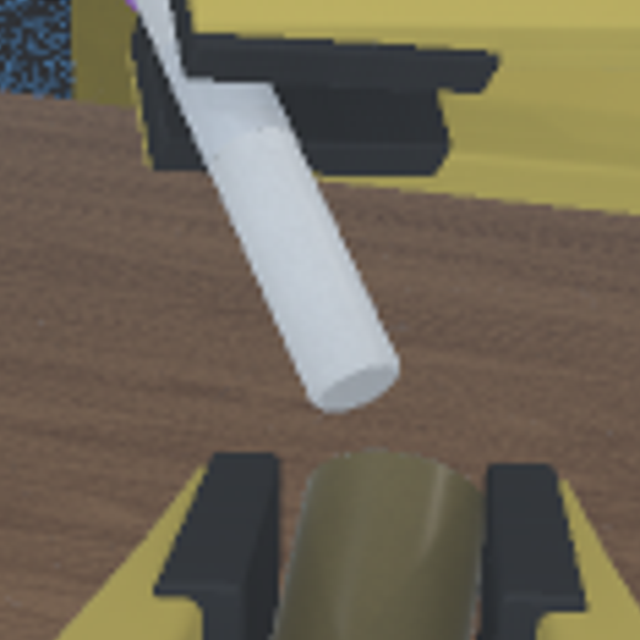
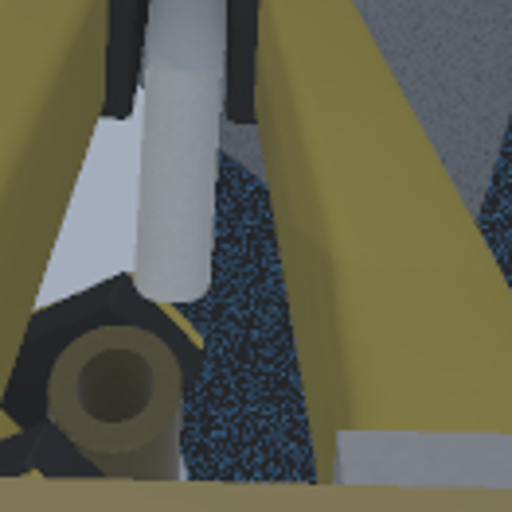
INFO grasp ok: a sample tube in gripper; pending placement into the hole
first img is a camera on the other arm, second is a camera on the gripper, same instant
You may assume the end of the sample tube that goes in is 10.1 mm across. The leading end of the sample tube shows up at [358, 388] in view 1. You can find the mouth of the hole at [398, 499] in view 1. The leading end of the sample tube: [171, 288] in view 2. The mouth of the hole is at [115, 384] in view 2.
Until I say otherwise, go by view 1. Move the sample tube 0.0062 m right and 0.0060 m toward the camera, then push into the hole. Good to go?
Not yet. Tilt the sample tube's back end 34° right and 7° away from the camera, pivoting on its leading end. Then make that move, and push it straight in.

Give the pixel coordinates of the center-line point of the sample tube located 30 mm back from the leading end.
[254, 158]

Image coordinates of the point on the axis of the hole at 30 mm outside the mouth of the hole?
[445, 257]

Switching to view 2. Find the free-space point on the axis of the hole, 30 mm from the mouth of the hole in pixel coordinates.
[112, 252]

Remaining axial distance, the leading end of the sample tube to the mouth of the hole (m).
0.0153 m

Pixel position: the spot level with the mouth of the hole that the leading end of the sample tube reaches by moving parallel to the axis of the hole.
[170, 352]

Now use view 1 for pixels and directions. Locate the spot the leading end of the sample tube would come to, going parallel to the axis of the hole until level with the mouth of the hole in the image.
[330, 515]
